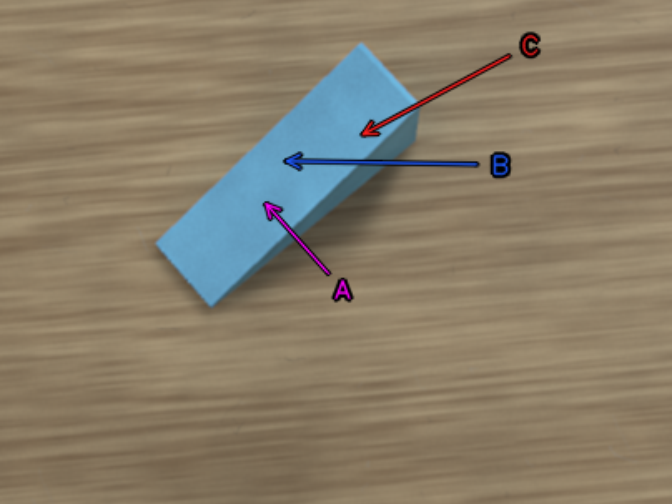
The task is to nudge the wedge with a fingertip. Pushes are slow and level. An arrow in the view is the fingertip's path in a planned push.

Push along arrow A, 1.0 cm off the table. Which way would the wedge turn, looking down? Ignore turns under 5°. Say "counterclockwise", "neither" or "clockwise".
clockwise
